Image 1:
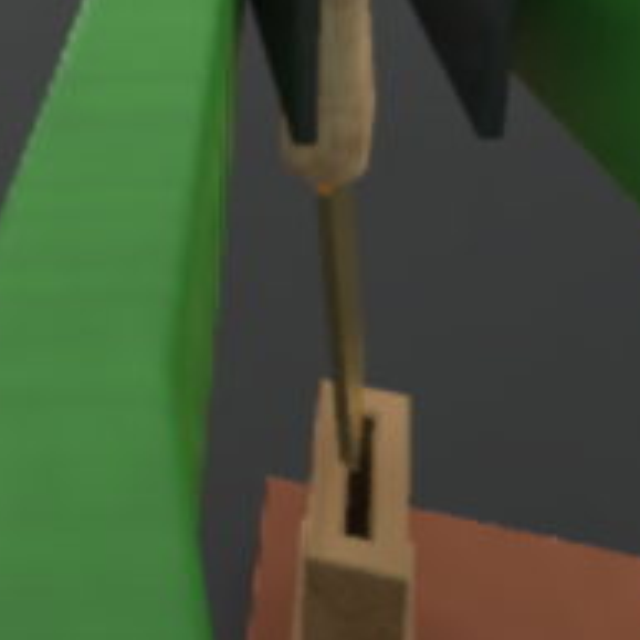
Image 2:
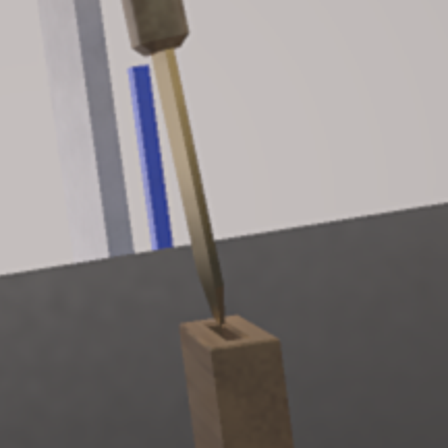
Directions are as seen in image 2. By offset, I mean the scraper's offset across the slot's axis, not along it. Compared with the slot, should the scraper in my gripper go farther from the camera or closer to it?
It should go closer to the camera.
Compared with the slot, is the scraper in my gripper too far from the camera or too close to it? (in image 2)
It's too far from the camera.
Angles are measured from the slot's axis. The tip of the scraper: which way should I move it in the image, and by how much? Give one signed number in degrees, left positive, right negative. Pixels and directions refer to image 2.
4°
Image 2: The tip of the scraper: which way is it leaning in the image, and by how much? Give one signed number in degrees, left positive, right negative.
-4°
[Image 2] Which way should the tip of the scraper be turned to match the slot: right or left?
Left
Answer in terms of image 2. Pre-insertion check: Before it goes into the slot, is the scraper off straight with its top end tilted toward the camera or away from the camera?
Its top end is tilted 4° toward the camera.
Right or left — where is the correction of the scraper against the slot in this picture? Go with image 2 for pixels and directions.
Right
